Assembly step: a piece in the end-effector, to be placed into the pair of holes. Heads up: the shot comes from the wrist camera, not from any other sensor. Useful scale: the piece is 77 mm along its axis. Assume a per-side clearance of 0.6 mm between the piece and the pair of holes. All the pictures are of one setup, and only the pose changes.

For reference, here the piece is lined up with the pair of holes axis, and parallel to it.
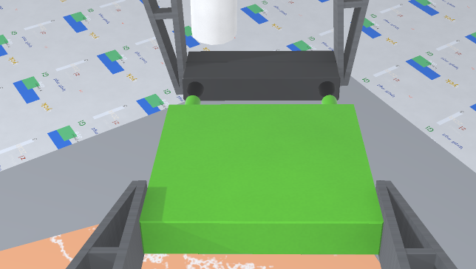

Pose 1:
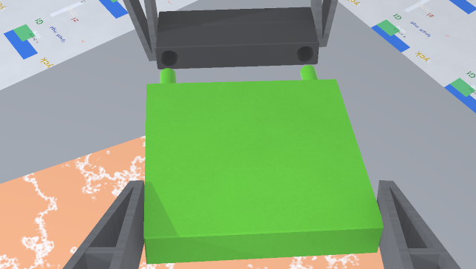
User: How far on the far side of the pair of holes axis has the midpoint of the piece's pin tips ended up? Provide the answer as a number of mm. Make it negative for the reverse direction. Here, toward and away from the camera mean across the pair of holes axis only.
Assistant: -0.1
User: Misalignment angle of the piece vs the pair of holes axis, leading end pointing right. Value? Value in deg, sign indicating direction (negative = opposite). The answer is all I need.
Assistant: -3.1
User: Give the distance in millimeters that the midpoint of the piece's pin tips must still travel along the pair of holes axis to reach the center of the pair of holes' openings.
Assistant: 9.8 mm

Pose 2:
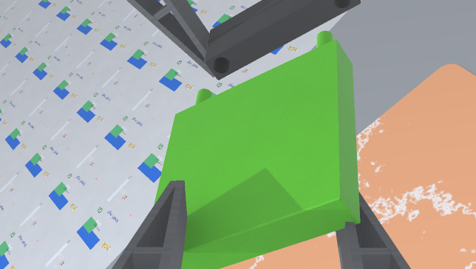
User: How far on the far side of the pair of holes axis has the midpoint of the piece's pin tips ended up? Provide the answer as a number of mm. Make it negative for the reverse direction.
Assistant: 7.6
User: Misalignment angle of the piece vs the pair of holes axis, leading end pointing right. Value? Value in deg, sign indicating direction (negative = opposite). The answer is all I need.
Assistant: 2.2
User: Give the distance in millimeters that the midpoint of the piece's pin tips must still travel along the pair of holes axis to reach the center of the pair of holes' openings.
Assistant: 9.4 mm

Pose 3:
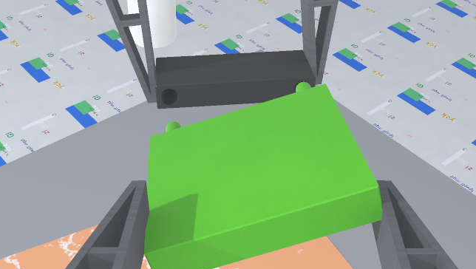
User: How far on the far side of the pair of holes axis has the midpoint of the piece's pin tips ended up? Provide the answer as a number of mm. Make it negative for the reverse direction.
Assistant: 3.0
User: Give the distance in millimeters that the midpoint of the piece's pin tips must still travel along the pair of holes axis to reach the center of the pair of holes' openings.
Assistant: 5.5 mm

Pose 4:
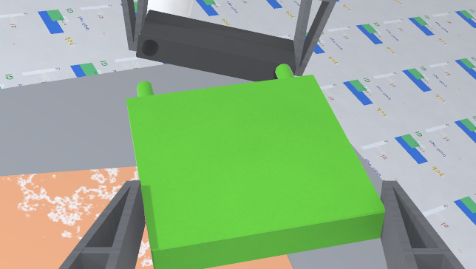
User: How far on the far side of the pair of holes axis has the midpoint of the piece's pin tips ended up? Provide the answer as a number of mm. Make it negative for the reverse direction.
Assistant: -0.1
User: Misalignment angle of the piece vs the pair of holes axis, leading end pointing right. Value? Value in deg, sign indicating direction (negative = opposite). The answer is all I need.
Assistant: -15.4
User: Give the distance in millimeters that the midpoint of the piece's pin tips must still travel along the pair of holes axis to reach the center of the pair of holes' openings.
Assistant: 13.7 mm

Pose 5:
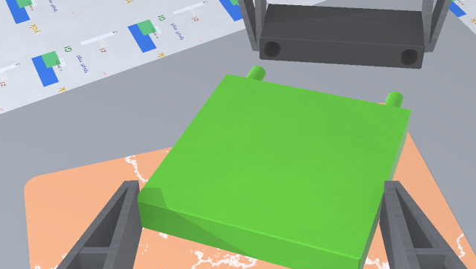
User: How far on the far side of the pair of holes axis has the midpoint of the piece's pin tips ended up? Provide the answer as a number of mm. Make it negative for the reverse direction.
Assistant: 3.2
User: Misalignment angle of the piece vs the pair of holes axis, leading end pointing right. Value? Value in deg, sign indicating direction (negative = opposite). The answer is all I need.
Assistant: 12.6
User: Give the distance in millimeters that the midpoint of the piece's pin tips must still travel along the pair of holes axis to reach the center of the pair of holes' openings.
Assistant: 14.8 mm

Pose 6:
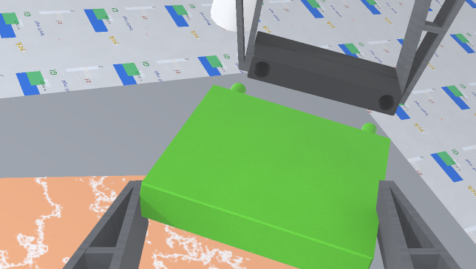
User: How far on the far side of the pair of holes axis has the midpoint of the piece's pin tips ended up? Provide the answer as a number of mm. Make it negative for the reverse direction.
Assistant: 1.2
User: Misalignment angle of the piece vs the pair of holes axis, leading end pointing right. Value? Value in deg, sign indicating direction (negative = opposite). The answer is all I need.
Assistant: 9.4
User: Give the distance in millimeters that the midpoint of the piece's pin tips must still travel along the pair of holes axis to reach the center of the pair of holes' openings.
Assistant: 15.5 mm

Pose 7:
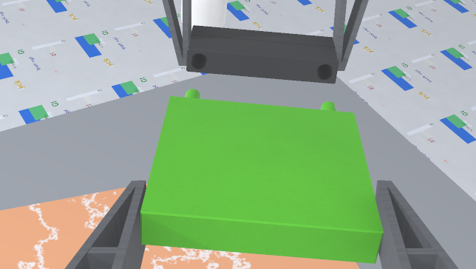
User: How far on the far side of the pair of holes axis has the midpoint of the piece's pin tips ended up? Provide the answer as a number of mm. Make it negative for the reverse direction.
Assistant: 3.1
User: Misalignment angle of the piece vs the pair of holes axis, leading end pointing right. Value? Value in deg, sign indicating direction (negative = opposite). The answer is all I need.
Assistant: 0.0
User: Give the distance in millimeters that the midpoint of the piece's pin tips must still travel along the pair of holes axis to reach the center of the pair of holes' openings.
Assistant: 22.4 mm
